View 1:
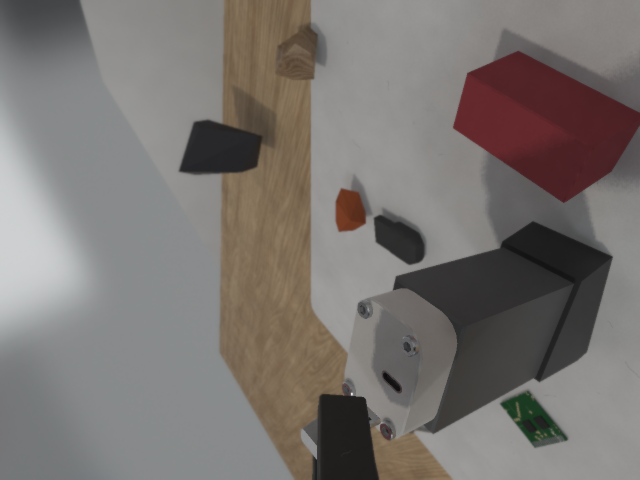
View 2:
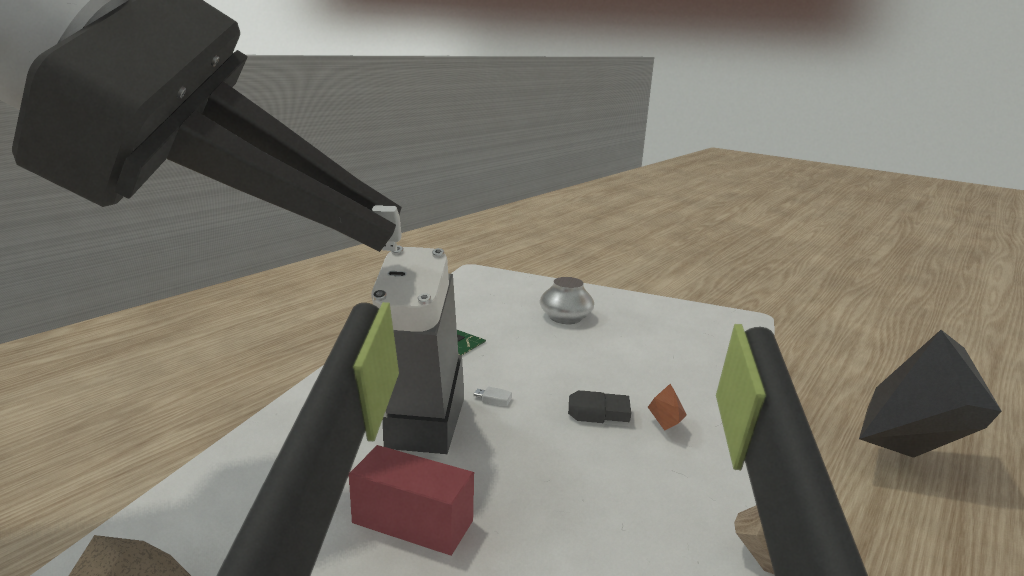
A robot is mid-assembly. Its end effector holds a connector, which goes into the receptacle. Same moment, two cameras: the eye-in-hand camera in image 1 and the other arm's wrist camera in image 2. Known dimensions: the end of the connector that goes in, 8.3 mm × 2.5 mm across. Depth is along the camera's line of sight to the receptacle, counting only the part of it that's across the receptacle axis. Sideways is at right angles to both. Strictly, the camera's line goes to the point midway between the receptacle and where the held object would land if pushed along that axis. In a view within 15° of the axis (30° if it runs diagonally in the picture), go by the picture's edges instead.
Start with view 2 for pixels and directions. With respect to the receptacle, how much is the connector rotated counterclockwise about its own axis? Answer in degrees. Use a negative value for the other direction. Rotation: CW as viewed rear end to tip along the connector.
3
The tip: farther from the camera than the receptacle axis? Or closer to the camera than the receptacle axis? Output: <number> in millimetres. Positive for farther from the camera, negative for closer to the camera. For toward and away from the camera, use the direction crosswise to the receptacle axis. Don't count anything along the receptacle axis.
7
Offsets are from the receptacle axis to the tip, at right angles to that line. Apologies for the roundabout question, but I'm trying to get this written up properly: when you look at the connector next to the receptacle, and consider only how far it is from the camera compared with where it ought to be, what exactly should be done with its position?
Move it closer to the camera
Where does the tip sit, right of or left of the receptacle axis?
Left
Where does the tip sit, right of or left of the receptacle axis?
Left
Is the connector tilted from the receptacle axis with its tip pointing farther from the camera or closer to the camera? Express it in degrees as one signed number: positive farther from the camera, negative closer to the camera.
-3
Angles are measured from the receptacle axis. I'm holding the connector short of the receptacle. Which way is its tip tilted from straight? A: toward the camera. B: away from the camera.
A
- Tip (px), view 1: [372, 414]
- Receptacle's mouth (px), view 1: [391, 381]
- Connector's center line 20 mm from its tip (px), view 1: [323, 439]
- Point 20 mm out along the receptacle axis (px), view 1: [346, 401]
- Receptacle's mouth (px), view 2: [397, 273]
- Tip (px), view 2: [389, 249]
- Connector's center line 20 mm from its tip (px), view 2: [385, 216]
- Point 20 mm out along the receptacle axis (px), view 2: [392, 242]
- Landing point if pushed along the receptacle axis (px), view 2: [391, 266]
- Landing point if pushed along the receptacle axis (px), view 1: [396, 402]
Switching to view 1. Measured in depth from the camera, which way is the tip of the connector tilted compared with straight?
Toward the camera
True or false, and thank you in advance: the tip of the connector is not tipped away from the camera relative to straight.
True
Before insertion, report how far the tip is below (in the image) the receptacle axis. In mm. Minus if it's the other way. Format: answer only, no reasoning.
7
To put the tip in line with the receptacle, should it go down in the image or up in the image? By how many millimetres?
Up, 7 mm
